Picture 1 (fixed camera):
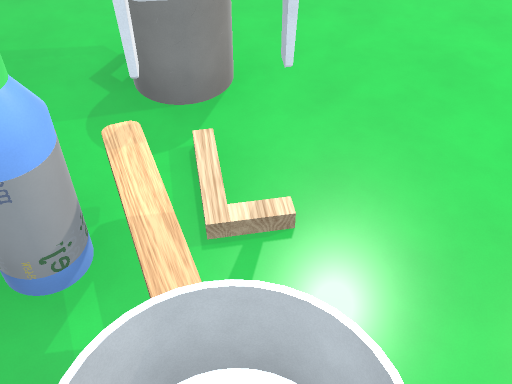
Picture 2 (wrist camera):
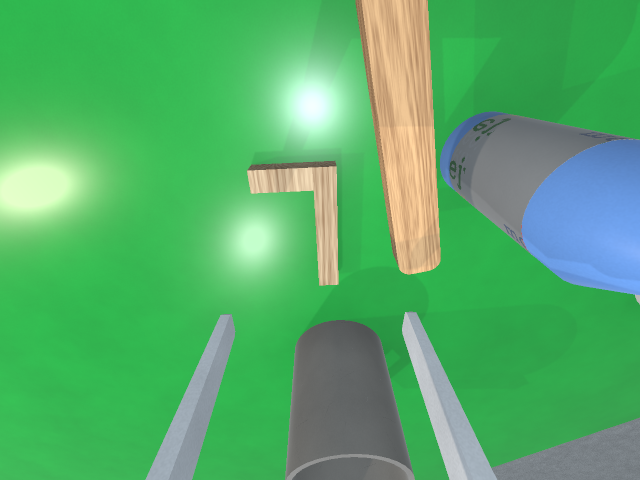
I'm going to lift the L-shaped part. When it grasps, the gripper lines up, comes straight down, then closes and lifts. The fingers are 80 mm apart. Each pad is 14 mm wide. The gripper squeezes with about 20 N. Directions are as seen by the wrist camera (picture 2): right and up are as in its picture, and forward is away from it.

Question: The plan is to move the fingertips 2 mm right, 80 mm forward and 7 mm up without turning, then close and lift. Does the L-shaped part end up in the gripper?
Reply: Yes.

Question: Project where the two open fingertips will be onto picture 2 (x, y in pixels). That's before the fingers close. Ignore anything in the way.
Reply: [268, 283] and [375, 281]

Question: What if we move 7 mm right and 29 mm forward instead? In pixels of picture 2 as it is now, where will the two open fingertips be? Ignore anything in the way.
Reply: [261, 308] and [401, 306]

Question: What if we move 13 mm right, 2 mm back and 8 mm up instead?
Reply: [261, 306] and [433, 303]
